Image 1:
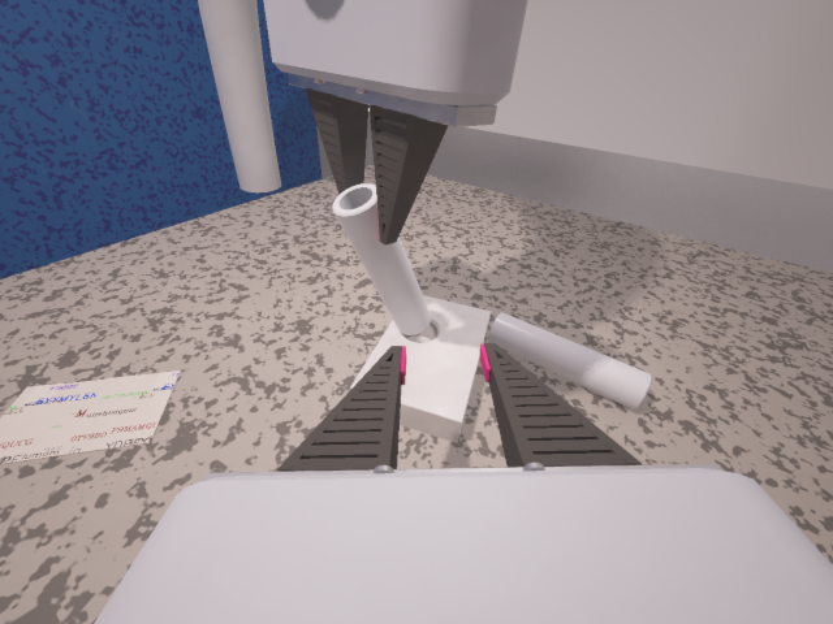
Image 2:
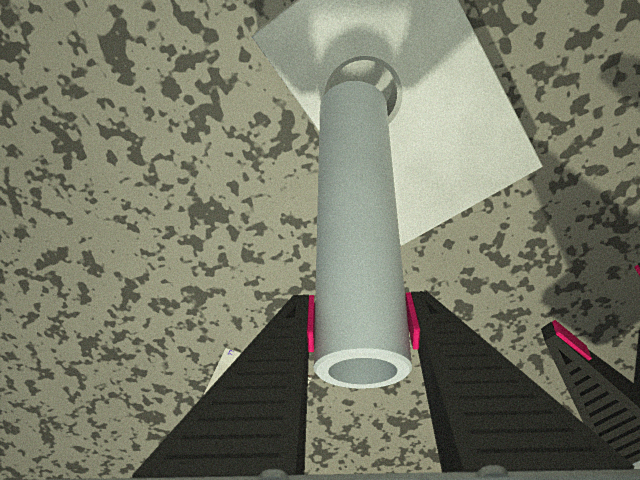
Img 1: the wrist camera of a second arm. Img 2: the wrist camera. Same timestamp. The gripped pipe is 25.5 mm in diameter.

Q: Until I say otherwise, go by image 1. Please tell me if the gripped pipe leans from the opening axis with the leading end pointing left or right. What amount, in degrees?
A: 18° right
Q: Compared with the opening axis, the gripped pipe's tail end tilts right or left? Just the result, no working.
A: Left
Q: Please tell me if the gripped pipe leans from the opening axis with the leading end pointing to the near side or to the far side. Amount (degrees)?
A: 15° to the far side
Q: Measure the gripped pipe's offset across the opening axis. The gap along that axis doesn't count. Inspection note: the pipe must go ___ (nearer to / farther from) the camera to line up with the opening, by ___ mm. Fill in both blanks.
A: Nearer to, 1.2 mm
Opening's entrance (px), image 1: (419, 328)
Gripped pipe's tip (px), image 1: (413, 320)
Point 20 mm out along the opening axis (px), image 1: (421, 306)
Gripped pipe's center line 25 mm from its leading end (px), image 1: (403, 298)
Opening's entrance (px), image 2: (363, 96)
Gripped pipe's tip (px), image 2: (353, 109)
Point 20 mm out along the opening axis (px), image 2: (366, 111)
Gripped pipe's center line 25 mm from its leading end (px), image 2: (354, 155)
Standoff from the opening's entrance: 6.3 mm
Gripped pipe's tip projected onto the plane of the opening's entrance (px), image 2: (352, 104)
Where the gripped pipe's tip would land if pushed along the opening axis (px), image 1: (413, 327)
